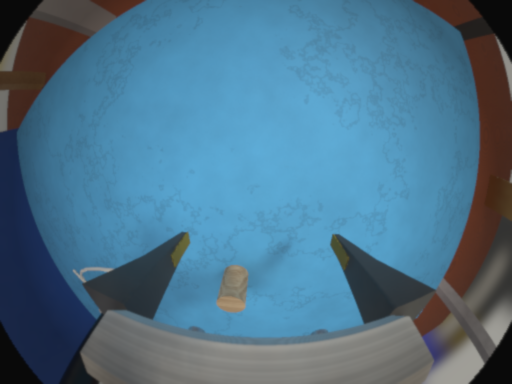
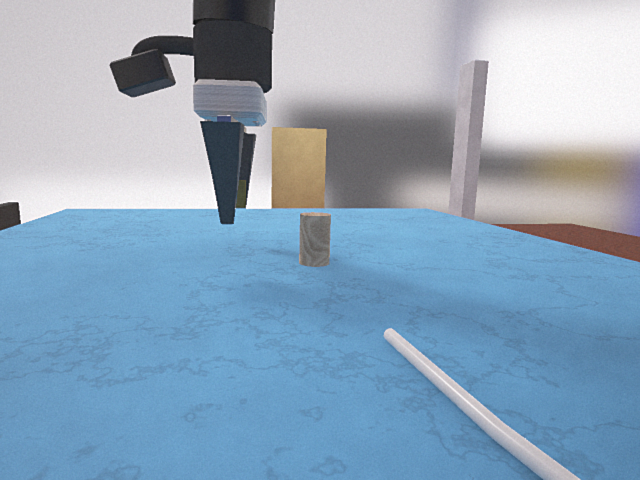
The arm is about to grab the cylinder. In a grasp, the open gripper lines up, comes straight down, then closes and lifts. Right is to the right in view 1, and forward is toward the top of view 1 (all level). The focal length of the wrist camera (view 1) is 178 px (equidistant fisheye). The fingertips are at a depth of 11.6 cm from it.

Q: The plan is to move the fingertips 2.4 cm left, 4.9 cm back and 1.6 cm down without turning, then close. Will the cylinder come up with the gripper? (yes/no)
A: no

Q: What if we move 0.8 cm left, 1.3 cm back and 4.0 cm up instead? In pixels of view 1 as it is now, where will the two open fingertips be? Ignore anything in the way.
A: [159, 288] and [334, 296]

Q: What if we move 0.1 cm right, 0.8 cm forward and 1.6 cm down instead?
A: [196, 217] and [327, 219]
